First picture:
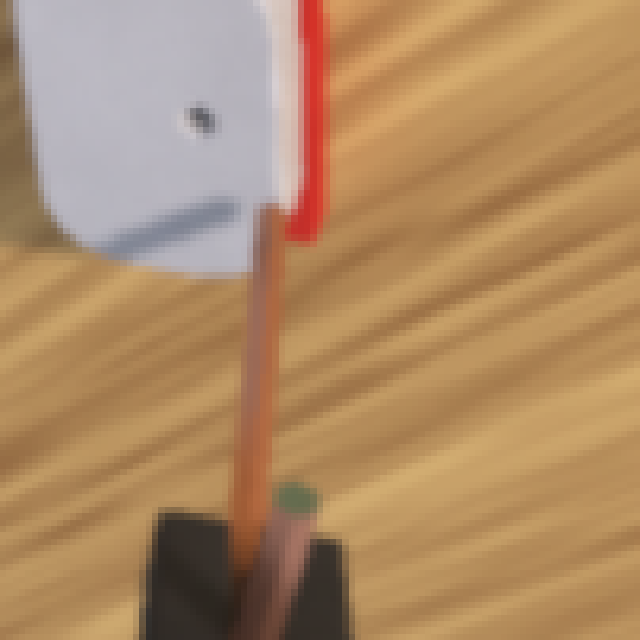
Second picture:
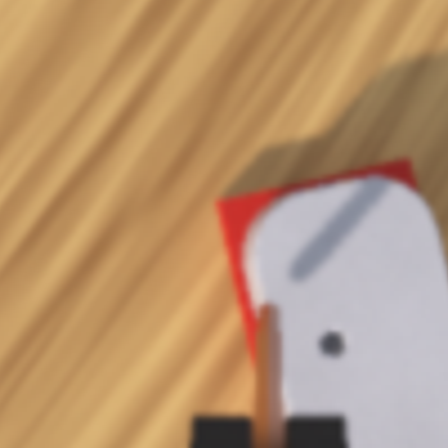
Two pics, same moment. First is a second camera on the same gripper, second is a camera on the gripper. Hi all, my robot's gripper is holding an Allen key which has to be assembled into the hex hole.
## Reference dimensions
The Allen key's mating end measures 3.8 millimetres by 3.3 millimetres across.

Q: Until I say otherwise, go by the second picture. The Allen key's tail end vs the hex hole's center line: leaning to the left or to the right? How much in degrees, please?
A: left, 10 degrees
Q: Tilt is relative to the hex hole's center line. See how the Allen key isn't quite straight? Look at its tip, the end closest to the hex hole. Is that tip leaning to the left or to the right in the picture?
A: Right
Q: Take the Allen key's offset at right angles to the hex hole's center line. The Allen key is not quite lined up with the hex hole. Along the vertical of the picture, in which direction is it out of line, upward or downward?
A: Upward
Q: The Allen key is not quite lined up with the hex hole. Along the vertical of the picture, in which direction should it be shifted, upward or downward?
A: Downward
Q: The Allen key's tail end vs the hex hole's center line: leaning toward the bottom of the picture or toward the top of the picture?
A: down
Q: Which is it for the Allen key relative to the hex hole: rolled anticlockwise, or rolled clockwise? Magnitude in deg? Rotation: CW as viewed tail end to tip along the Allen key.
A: Hard to tell from this view: somewhere between 19 degrees clockwise and 25 degrees anticlockwise. I'd look again from closer, or from another side.
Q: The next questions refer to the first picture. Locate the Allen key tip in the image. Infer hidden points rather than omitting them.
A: (271, 215)
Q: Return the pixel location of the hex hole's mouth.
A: (198, 123)
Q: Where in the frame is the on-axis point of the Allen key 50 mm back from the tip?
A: (245, 541)
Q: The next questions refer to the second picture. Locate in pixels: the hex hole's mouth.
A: (333, 343)
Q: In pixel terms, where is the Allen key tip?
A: (268, 312)
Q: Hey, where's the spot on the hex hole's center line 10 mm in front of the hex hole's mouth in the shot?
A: (349, 349)
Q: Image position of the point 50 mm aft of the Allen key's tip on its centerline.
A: (268, 430)
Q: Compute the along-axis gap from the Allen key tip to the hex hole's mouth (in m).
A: 0.0045 m
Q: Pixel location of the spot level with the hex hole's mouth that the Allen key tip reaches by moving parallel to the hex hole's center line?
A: (263, 310)
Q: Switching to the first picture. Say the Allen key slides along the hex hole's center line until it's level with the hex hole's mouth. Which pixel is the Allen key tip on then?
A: (281, 187)
